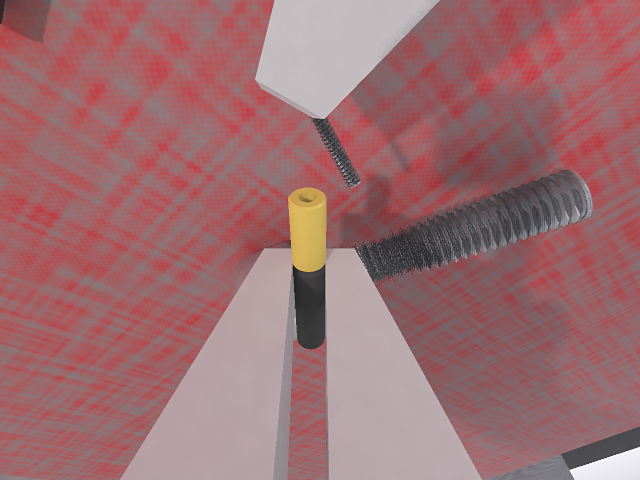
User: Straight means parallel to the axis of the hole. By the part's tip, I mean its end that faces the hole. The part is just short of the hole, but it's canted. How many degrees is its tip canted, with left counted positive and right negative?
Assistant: -30°
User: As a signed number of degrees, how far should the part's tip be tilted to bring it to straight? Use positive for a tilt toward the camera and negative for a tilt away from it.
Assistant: -14°
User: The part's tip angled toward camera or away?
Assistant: toward
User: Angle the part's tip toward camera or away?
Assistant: away
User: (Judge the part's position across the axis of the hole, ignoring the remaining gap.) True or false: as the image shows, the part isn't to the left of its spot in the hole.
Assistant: True
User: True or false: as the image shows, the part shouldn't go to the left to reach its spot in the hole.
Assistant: False
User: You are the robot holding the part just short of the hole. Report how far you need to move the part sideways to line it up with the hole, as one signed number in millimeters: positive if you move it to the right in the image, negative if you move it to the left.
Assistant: -9.1 mm
